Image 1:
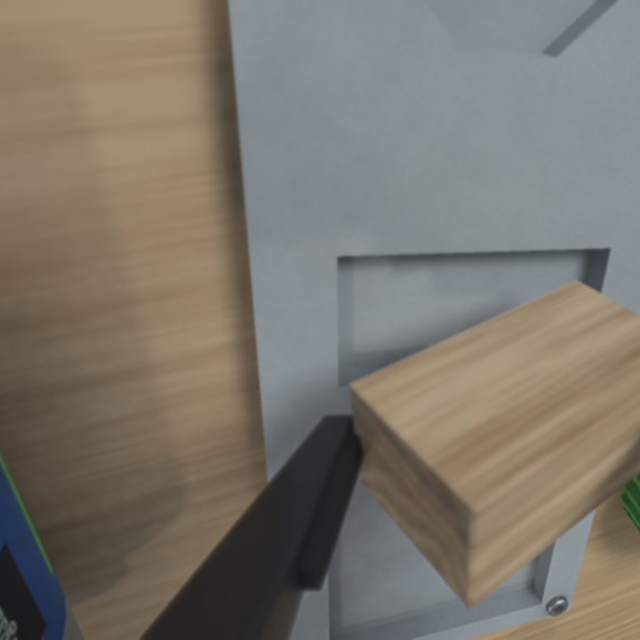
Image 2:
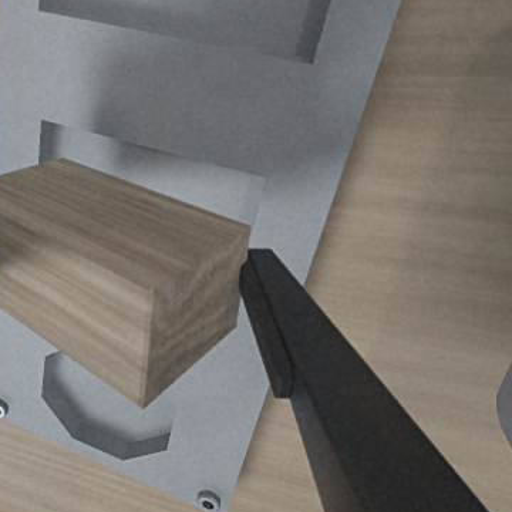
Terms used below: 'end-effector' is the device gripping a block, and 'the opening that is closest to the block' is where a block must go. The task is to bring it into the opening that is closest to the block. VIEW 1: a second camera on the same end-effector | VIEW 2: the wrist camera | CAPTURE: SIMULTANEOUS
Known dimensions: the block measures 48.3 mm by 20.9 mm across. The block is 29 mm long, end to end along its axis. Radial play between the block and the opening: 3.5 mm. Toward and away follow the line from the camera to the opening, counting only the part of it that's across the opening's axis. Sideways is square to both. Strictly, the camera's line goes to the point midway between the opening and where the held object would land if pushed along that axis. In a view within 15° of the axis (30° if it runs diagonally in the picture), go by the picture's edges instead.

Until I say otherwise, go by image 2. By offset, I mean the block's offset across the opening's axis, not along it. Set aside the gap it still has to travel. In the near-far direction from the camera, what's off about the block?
It's too near the camera.

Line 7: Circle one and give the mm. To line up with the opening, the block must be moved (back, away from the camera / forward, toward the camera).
Back, away from the camera, 3.9 mm

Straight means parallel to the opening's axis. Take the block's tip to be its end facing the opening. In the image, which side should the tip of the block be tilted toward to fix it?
Left

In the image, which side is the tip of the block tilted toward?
Right

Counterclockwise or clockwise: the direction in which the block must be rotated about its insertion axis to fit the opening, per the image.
clockwise

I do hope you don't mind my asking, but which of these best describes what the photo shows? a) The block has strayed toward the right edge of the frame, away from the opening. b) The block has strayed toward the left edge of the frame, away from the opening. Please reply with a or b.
a

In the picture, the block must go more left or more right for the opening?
More left
